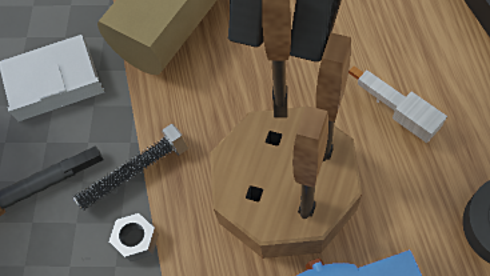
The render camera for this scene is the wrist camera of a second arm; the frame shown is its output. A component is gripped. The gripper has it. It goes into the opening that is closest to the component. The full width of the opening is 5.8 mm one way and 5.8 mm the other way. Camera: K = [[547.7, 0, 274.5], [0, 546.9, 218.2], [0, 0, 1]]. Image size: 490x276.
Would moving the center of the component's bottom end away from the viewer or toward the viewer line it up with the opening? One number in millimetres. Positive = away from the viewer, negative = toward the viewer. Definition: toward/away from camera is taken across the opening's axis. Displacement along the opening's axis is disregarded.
-4.8
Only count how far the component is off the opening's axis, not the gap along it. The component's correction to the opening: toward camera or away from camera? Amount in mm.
Toward camera, 4.8 mm.
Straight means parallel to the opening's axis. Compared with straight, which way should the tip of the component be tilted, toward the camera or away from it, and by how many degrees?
Toward the camera, 6°
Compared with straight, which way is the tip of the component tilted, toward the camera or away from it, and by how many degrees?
Away from the camera, 6°
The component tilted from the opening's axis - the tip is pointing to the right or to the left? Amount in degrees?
0°
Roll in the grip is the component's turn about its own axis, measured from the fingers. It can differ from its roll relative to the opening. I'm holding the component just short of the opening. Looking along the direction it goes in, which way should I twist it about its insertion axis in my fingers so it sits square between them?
Clockwise
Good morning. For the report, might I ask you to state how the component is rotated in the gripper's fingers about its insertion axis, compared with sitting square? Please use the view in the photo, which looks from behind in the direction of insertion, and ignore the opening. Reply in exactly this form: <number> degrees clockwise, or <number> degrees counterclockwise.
18 degrees counterclockwise
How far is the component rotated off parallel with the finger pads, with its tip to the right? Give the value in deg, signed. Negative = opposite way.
-2
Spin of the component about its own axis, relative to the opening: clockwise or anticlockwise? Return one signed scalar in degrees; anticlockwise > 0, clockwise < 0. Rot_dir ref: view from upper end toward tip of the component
18
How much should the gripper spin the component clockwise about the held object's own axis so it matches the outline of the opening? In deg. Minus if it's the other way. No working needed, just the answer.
18
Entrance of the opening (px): [273, 138]
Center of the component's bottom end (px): [280, 111]
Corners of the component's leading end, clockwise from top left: [273, 105], [287, 105], [287, 118], [273, 118]
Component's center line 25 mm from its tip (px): [279, 80]
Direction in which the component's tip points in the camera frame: [0.03, 0.23, 0.97]
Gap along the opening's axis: 12.0 mm
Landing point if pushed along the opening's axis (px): [281, 127]
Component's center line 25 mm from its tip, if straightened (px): [278, 73]
